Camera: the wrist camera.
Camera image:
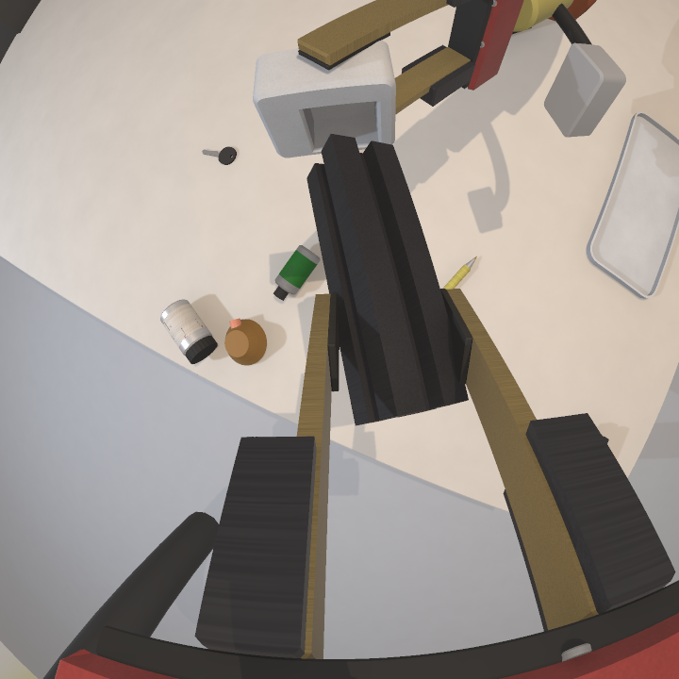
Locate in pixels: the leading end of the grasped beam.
(348,161)
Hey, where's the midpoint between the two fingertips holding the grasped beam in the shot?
(388,310)
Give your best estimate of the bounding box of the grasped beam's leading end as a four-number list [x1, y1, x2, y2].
[306, 133, 393, 184]
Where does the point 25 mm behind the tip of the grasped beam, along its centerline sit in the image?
(360,205)
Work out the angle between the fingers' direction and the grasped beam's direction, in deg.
45.2
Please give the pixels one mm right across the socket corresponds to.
2.2
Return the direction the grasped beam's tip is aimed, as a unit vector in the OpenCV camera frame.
[-0.19, -0.95, 0.24]
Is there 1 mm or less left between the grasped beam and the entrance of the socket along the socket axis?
no
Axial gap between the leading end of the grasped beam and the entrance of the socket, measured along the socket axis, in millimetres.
15.2 mm
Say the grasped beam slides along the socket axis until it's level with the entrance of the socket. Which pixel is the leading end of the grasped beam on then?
(346,135)
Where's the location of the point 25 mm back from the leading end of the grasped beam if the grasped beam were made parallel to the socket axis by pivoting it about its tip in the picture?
(352,209)
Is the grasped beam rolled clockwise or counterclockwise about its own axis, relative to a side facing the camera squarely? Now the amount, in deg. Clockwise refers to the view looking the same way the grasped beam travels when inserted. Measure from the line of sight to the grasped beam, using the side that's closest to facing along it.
34.1° clockwise
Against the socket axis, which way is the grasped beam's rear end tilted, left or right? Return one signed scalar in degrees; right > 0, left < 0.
8.4
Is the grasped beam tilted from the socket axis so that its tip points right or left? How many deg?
8.4° left
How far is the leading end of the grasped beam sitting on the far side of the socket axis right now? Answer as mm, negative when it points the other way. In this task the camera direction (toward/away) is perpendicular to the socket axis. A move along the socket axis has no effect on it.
5.6
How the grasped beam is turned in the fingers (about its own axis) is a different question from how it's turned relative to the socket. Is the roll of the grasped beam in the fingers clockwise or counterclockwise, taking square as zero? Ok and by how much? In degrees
25.9° clockwise
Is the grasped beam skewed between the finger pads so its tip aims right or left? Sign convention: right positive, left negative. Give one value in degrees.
-8.7
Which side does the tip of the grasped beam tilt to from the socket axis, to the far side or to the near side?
far side
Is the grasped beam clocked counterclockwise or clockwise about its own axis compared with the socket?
clockwise
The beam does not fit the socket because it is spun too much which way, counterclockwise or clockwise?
clockwise
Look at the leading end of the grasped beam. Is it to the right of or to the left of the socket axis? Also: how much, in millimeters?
1.4 mm right
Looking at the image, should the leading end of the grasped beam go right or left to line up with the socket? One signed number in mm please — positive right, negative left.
-1.4
